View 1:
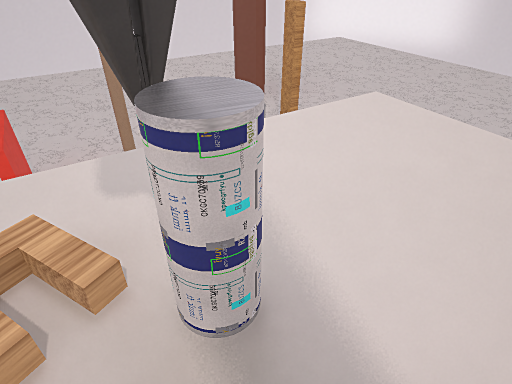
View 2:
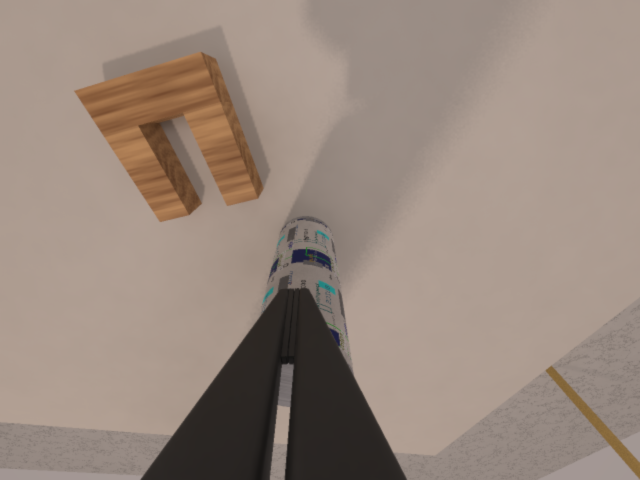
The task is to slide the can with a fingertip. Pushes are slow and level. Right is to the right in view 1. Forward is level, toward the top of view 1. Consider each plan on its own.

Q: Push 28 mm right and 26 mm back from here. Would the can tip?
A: Yes

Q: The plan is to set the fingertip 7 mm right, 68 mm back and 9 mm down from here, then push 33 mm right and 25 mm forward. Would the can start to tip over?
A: Yes

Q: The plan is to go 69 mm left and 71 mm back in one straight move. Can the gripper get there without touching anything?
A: Yes
